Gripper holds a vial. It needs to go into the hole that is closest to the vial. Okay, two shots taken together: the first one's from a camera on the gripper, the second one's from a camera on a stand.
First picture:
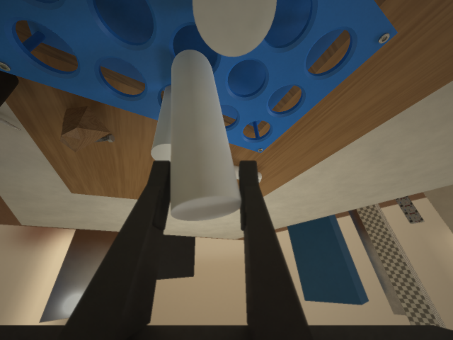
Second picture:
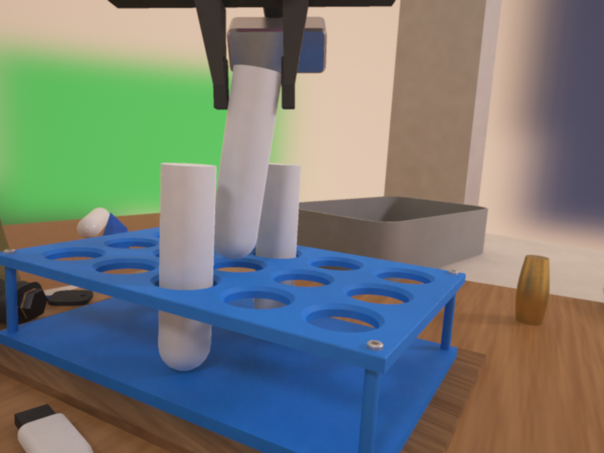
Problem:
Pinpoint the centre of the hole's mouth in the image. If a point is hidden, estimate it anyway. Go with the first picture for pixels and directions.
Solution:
(195, 54)
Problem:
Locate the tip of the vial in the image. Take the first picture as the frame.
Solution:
(191, 63)
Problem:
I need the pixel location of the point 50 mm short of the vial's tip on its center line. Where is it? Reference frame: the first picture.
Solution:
(197, 120)
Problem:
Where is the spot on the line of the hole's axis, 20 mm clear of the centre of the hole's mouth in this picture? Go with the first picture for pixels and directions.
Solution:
(194, 72)
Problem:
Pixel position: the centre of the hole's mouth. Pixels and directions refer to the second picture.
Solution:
(237, 264)
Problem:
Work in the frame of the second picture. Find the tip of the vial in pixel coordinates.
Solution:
(230, 258)
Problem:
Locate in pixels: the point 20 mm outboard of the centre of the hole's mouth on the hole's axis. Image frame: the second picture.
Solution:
(238, 225)
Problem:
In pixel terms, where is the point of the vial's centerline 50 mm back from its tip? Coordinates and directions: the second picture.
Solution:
(245, 159)
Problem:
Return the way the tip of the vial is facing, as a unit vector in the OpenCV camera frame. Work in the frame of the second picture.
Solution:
[-0.16, 0.97, 0.16]
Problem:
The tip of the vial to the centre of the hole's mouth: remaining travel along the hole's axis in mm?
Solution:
4 mm
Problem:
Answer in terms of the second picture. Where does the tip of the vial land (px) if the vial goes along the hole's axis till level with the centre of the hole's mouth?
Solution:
(230, 265)
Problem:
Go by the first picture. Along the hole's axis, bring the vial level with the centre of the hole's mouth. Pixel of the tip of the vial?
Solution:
(191, 60)
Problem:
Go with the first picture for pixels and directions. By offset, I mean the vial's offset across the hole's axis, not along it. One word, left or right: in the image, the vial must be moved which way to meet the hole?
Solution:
right
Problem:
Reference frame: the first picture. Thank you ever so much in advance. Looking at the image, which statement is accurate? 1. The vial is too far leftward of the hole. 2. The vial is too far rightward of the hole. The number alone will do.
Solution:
1
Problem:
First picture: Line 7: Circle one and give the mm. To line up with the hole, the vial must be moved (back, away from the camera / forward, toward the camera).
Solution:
Forward, toward the camera, 4 mm
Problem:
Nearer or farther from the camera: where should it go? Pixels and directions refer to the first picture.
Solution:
nearer
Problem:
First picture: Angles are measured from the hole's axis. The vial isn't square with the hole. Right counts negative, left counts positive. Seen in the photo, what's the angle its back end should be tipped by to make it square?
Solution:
6°
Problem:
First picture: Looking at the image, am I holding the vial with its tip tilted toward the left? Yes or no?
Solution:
Yes
